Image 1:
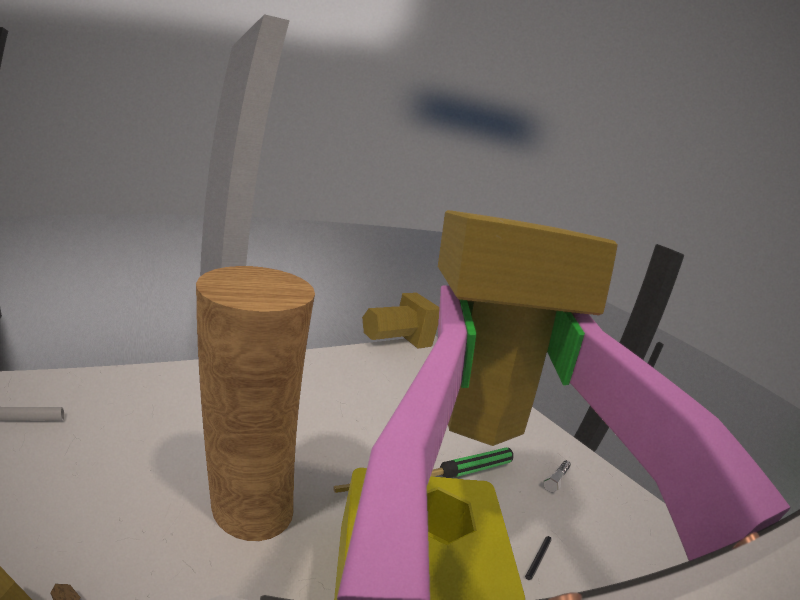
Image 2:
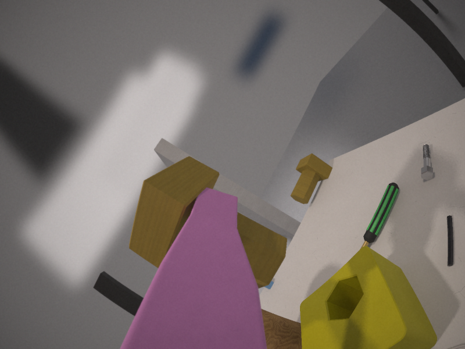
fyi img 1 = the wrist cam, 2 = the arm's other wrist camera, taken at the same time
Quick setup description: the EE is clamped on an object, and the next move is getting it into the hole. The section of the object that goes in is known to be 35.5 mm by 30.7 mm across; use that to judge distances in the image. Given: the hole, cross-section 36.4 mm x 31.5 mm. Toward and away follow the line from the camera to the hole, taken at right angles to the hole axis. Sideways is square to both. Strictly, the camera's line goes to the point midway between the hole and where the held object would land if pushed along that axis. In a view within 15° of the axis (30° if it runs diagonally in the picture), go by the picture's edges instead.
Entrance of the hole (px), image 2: [342, 297]
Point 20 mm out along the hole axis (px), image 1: [454, 488]
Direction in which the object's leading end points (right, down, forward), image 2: [0.87, 0.48, -0.09]
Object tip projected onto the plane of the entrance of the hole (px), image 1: [441, 514]
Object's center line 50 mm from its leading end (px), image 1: [509, 303]
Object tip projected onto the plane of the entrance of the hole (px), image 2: [342, 297]
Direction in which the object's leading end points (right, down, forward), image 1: [-0.12, 0.96, 0.25]
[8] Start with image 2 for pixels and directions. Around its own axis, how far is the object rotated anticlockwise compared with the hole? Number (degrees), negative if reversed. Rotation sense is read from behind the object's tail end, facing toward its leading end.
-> -2
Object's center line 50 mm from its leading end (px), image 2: [199, 224]
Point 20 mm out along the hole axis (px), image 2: [323, 289]
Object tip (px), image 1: [483, 420]
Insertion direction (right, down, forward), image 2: [0.85, 0.52, 0.03]
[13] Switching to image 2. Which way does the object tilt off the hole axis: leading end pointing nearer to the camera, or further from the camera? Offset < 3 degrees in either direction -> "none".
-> Nearer
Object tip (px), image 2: [272, 264]
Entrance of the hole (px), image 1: [442, 514]
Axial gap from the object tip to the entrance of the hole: 62 mm
